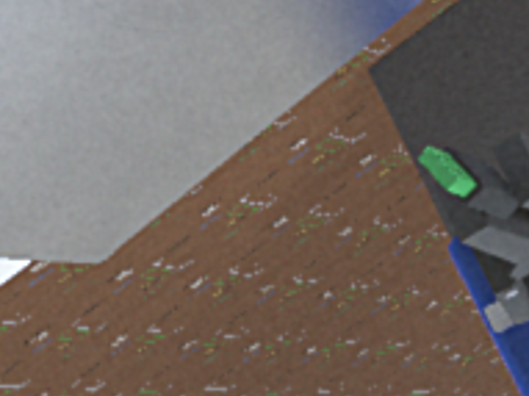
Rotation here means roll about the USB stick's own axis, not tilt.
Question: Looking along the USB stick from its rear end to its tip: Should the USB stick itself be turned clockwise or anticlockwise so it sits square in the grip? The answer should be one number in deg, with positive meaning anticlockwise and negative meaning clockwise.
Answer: 16

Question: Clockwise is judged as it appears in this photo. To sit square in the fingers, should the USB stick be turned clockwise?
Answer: Yes
